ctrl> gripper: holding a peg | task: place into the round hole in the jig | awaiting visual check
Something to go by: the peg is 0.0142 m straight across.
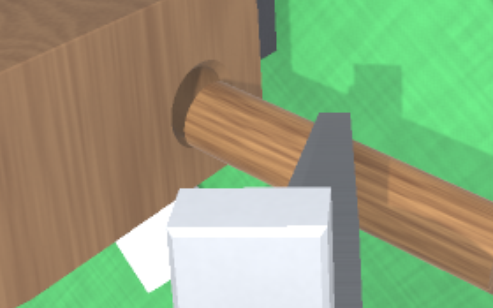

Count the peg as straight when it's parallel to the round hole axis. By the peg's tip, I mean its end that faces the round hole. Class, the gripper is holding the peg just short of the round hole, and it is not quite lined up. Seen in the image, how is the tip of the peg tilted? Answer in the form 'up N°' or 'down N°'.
up 6°
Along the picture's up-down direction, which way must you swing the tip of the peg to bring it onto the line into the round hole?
Downward
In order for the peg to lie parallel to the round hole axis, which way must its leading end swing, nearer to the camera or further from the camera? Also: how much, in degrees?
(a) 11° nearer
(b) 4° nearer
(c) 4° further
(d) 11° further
c
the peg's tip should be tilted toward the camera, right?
no
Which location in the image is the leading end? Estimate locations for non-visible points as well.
(208, 114)
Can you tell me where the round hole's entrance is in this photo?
(203, 103)
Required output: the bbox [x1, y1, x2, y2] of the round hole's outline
[177, 67, 227, 140]
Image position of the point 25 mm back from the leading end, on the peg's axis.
(308, 161)
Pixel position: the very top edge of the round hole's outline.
(215, 68)
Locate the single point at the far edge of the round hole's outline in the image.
(224, 110)
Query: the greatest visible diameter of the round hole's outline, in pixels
75 px
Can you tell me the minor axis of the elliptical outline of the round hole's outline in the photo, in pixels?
46 px
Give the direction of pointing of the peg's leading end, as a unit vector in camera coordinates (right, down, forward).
[-0.84, -0.29, 0.46]
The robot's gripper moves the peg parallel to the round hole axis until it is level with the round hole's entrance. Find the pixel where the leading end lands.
(202, 112)
